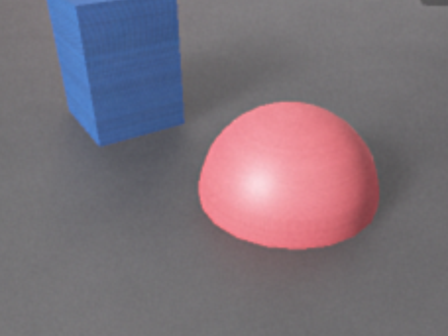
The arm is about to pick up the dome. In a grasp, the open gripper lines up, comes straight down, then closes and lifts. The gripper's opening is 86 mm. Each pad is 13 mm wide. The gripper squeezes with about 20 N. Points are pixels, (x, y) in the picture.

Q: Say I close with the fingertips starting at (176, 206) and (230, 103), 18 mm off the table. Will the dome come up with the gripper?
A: No.
